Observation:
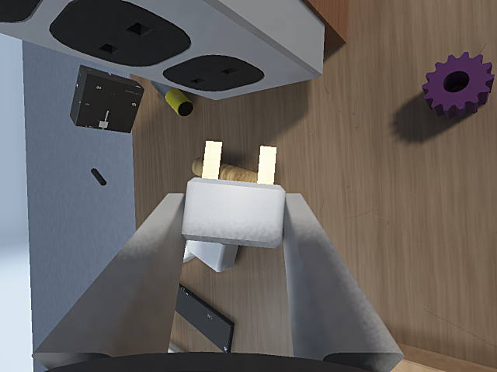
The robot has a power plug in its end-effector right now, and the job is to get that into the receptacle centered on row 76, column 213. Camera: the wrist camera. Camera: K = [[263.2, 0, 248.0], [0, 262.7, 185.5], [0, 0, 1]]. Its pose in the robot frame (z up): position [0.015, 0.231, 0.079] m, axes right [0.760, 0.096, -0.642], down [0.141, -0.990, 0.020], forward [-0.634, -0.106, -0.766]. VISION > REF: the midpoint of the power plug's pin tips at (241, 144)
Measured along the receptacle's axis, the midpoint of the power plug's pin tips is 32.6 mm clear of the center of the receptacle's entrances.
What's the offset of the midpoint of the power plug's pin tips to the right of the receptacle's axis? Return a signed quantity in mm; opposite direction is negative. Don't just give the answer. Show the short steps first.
Leading end at (241, 144), receptacle at (213, 76)
Gap along the axis ≈ 32.6 mm
Pushed straight in, it lands at (243, 63)
Its miss has a component of 30.0 px to the right
Scale that way ≈ 2.31 px/mm
Offset = 30.0 / 2.31 = 13.0 mm
So: 13.0
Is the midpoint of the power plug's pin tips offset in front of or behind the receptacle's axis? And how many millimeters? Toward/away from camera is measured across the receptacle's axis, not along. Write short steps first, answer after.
Leading end at (241, 144), receptacle at (213, 76)
Gap along the axis ≈ 32.6 mm
Pushed straight in, it lands at (243, 63)
Its miss has a component of 15.2 px toward the viewer
Scale that way ≈ 0.88 px/mm
Offset = 15.2 / 0.88 = 17.3 mm
So: in front, 17.3 mm
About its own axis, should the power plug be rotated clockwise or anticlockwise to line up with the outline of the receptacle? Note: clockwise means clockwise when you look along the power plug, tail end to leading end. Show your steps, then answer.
Across its leading end, its midline runs from (207, 141) to (275, 147)
Matched to the receptacle, that would run from (217, 148) to (269, 140)
So it's rolled about 40° clockwise
So: anticlockwise
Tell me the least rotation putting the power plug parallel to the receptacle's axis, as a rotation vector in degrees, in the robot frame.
[11, 1, -4]
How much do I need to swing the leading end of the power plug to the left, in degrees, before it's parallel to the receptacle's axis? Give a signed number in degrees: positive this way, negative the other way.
5
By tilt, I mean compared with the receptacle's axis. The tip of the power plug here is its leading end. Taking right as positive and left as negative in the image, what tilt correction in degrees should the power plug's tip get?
-5°
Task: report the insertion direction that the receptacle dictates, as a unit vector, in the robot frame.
[-0.08, 1.00, 0.00]
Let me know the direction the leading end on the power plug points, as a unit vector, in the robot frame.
[-0.15, 0.97, -0.18]
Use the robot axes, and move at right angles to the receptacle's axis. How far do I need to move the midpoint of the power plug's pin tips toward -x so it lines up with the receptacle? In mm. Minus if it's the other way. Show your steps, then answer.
Move to the right ≈ -13.0 mm, along [0.70, 0.06, -0.71]
Move away from the viewer ≈ 17.3 mm, along [-0.71, -0.06, -0.71]
x: -13.0 × 0.7 + 17.3 × -0.71 = -21.4 mm
So: 21.4
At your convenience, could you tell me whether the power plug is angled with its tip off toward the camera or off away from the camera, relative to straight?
Away
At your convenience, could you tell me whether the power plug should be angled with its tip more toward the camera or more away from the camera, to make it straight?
Toward
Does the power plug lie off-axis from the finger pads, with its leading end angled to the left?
no
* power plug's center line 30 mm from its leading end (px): (234, 217)
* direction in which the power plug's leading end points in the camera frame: [0.09, -0.99, 0.14]
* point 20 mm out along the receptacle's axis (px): (212, 120)
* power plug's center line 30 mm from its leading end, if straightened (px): (239, 216)
